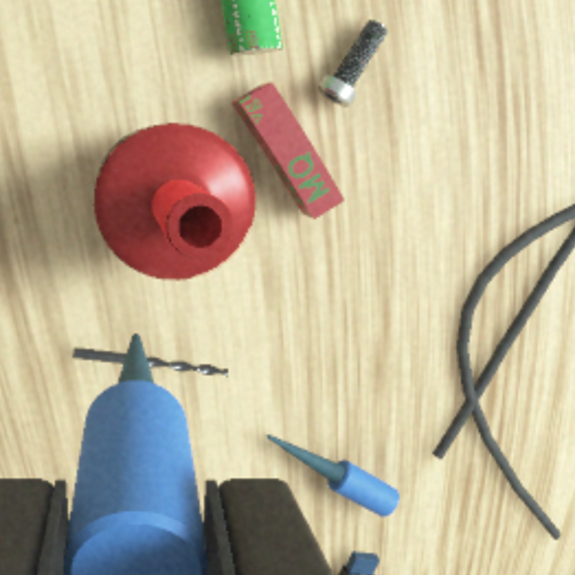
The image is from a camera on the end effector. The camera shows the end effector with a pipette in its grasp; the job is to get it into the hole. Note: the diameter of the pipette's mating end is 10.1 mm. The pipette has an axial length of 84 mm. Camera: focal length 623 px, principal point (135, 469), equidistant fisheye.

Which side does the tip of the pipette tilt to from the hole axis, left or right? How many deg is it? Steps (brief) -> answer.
Tip at (135, 337)
50 mm back along its center line: (135, 437)
If it were straight, that would be at (150, 436)
The difference has a component of 14.4 px left
At about 6.21 px/mm, that's 14.4 / 6.21 = 2.3 mm
Its tail end leans asin(2.3 / 50) = 3° that way, so its tip points right
Answer: 3° right
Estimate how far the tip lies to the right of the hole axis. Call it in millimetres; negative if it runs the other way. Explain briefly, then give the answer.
Tip at (135, 337), hole at (200, 226)
Gap along the axis ≈ 11.8 mm
Pushed straight in, it lands at (133, 322)
Its miss has a component of 65.2 px left
Scale that way ≈ 4.07 px/mm
Offset = 65.2 / 4.07 = 16.0 mm
Answer: -16.0
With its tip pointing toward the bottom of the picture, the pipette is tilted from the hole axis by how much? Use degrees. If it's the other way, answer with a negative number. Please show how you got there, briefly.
Tip at (135, 337)
50 mm back along its center line: (135, 437)
If it were straight, that would be at (150, 436)
The difference has a component of 1.3 px toward the bottom of the picture
At about 5.5 px/mm, that's 1.3 / 5.5 = 0.2 mm
Its tail end leans asin(0.2 / 50) = 0° that way
Answer: 0
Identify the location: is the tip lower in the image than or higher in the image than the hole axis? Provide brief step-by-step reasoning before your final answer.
Tip at (135, 337), hole at (200, 226)
Gap along the axis ≈ 11.8 mm
Pushed straight in, it lands at (133, 322)
Its miss has a component of 96.2 px toward the bottom of the picture
Scale that way ≈ 3.92 px/mm
Offset = 96.2 / 3.92 = 24.5 mm
Answer: Lower
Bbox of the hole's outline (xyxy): [178, 205, 221, 248]
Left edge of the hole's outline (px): (178, 226)
